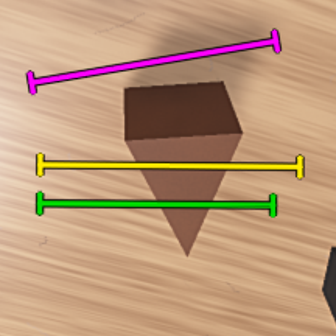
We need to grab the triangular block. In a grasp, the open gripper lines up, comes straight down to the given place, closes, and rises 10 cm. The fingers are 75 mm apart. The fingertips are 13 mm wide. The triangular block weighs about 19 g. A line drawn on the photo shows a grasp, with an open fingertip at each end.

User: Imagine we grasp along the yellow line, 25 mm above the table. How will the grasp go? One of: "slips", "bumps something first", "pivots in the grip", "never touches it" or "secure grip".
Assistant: secure grip
